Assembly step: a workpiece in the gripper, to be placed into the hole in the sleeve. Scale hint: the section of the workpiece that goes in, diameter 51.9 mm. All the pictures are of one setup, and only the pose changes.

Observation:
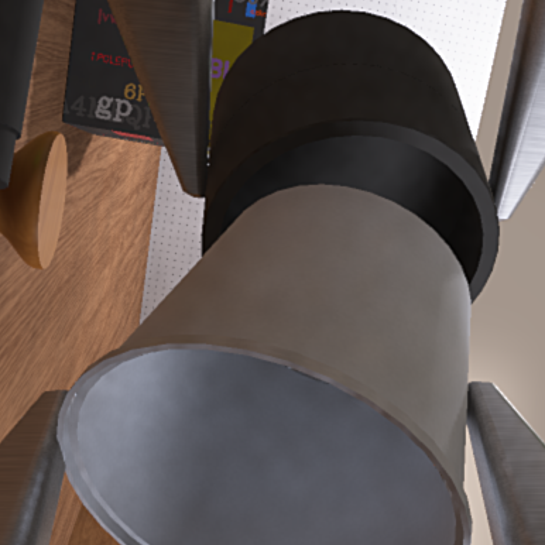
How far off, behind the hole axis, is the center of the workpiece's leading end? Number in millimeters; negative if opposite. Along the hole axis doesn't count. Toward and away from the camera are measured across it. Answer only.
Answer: 2.7
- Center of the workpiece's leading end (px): [341, 296]
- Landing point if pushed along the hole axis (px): [338, 265]
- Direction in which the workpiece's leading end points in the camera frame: [0.27, -0.66, 0.70]

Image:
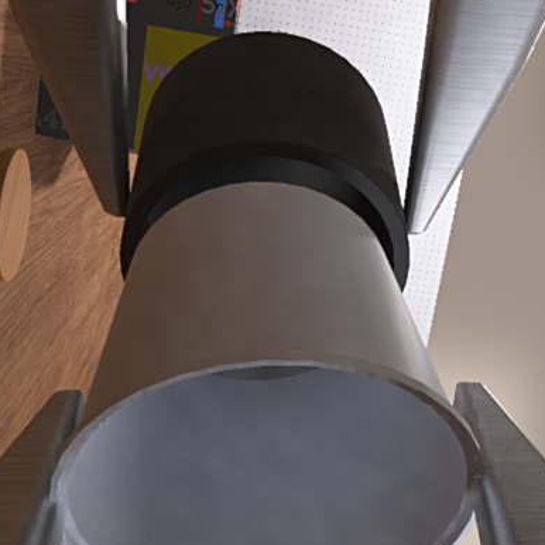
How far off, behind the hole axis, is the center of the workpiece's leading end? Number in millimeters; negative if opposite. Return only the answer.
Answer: -3.7
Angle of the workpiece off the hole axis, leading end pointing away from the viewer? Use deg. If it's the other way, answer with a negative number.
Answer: -1
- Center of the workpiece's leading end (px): [260, 291]
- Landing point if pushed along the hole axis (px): [260, 255]
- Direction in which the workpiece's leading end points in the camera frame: [-0.09, -0.70, 0.71]
